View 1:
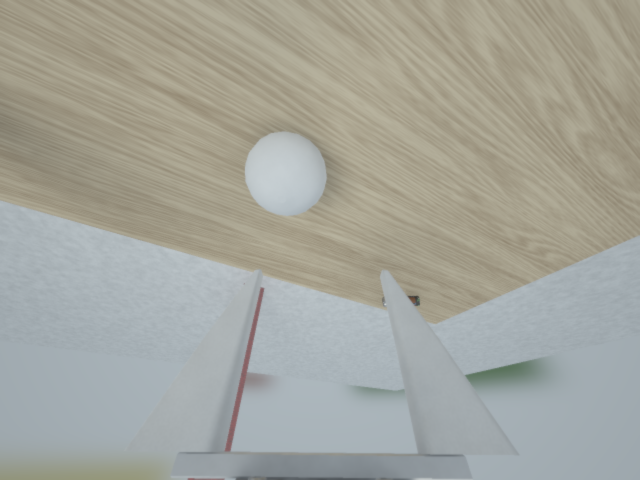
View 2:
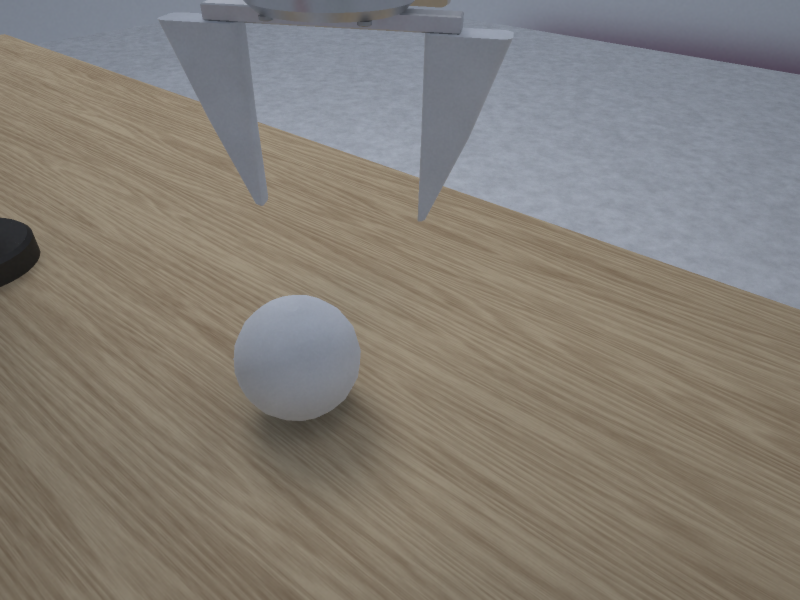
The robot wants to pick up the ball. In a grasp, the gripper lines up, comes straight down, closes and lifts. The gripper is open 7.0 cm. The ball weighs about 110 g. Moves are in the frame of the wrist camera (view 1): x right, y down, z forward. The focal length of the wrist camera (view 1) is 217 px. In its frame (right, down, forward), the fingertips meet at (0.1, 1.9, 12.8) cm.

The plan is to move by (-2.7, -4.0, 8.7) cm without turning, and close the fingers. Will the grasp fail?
Yes.

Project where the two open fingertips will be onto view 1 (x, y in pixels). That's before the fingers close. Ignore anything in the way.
(258, 219) and (329, 219)

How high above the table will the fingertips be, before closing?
4.5 cm

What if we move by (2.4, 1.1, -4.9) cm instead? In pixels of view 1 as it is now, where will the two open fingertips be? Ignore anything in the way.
(291, 321) and (484, 323)

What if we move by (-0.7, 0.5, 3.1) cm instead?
(264, 273) and (359, 273)
